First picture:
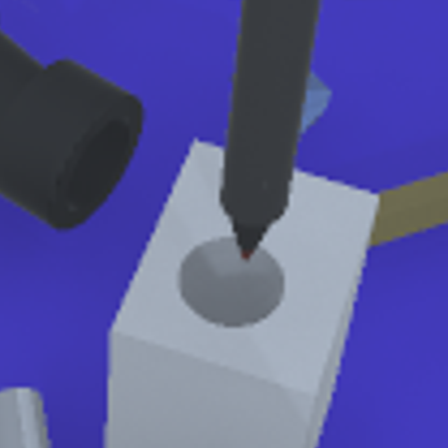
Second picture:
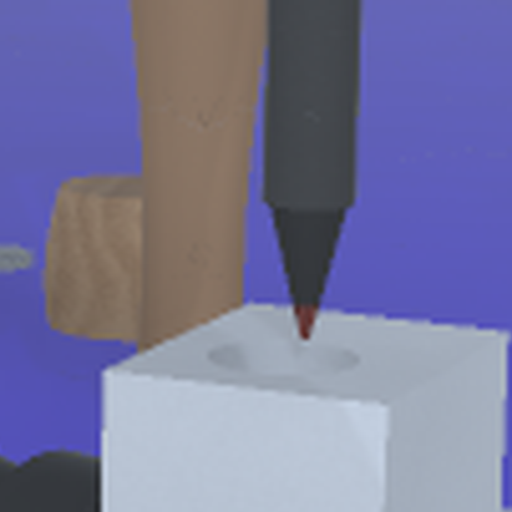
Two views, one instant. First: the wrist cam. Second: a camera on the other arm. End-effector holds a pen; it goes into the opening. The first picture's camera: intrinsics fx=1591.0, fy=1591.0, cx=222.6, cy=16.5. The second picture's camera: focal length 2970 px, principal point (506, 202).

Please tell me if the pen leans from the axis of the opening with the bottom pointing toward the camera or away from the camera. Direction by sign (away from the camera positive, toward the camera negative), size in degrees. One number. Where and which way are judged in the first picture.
0
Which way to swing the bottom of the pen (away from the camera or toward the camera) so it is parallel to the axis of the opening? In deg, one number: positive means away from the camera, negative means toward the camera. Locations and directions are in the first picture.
0
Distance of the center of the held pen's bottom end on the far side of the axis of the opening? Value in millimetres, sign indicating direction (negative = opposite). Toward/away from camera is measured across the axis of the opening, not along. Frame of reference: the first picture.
3.0
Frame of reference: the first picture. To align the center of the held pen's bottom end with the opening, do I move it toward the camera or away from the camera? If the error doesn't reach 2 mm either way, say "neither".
Toward
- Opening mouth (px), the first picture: (231, 281)
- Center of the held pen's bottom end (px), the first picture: (245, 258)
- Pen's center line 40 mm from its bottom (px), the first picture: (273, 57)
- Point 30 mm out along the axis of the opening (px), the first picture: (251, 137)
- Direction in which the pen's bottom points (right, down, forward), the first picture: [-0.07, 0.69, 0.72]
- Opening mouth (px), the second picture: (283, 357)
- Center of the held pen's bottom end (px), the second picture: (305, 338)
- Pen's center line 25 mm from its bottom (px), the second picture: (312, 76)
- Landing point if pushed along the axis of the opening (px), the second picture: (304, 351)
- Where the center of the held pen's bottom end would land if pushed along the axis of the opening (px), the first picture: (244, 264)
